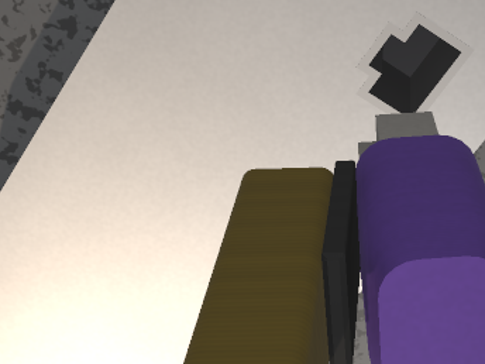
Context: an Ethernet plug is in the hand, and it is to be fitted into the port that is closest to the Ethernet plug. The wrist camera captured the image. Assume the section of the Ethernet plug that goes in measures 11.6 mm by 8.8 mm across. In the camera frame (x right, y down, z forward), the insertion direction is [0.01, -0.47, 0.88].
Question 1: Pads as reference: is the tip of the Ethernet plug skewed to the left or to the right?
Left
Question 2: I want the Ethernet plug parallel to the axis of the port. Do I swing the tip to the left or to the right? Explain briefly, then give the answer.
Tip at (405, 158)
30 mm back along its center line: (432, 283)
If it were straight, that would be at (403, 301)
The difference has a component of 28.5 px to the right
At about 10.63 px/mm, that's 28.5 / 10.63 = 2.7 mm
Its tail end leans asin(2.7 / 30) = 5° that way, so its tip points to the left
Answer: Right
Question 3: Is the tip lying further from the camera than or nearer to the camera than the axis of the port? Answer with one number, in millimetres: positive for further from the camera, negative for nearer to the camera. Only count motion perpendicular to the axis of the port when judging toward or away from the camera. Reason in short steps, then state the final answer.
Tip at (405, 158), port at (414, 72)
Gap along the axis ≈ 22.1 mm
Pushed straight in, it lands at (405, 85)
Its miss has a component of 12.8 px further from the camera
Scale that way ≈ 6.82 px/mm
Offset = 12.8 / 6.82 = 1.9 mm
Answer: 1.9
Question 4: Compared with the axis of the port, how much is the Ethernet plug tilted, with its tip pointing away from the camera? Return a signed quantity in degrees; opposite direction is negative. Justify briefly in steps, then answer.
If it were straight, the Ethernet plug would be seen about 27° from end-on
It's seen about 24° from end-on
Its tail end leans 27 - 24 = 3° nearer to the camera, so its tip points further from the camera
Answer: 3
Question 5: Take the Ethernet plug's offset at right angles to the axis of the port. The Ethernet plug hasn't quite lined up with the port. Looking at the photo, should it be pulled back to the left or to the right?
It should be pulled back to the right.
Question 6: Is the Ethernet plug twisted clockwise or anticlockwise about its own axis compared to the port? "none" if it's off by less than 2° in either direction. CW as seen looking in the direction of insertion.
Anticlockwise
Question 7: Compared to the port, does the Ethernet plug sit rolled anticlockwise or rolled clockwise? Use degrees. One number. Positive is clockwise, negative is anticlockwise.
-37
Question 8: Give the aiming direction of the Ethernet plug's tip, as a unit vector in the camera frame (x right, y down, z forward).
[-0.08, -0.41, 0.91]
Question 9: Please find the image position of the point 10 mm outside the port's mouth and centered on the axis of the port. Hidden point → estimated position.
(414, 102)
